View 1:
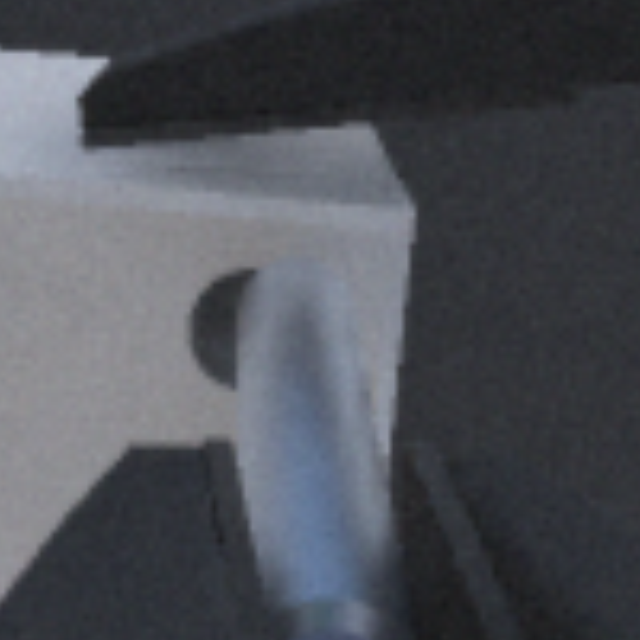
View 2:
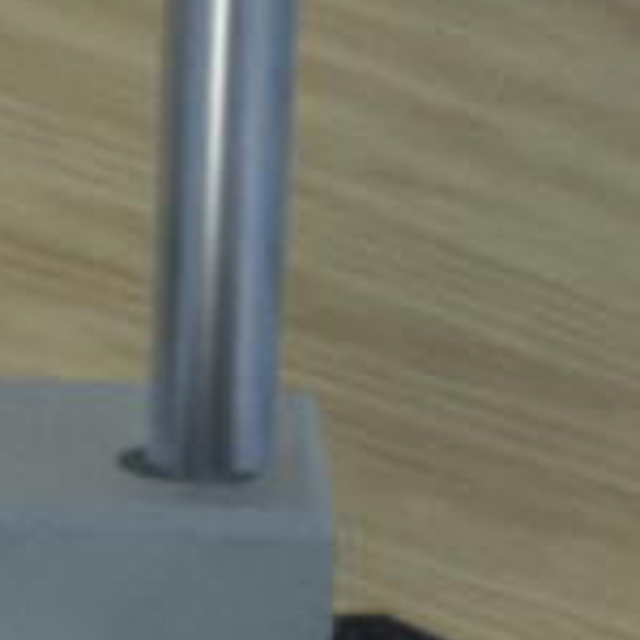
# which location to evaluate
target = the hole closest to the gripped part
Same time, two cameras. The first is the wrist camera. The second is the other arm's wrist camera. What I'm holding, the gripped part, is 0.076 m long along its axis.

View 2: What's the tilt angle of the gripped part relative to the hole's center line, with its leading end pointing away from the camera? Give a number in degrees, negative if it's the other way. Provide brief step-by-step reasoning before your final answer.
If it were straight, the gripped part would be seen about 73° from end-on
It's seen about 75° from end-on
Its tail end leans 75 - 73 = 2° away from the camera, so its leading end points towards the camera
=> -2

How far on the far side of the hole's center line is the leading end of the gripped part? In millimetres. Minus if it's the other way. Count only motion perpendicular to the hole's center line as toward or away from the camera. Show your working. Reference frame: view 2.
View 2: leading end at (209, 472), hole at (183, 462)
View 1: leading end at (295, 311), hole at (251, 330)
Let g be the gap along the axis, d the offset away from view 2's camera, and s the offset to the right in view 2
s ≈ 1.6 mm
In view 2 it looks -0.6 mm out along the axis: 0.96 g + 0.28 d = -0.6
In view 1 it looks 3.1 mm across the axis (right is positive): -0.97 d + 0.25 s = 3.1
Solving: g = 0.2 mm, d = -2.8 mm
=> -2.8
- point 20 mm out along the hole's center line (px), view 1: (264, 404)
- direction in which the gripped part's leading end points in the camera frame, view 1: [0.08, -0.17, 0.98]
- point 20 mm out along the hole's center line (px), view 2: (195, 142)
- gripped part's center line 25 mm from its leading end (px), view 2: (227, 57)
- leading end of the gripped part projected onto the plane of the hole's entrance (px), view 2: (209, 476)
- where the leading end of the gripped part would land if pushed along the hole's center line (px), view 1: (295, 310)

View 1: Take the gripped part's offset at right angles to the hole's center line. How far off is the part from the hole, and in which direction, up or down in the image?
1.4 mm up

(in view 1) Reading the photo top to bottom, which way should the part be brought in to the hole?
Toward the bottom
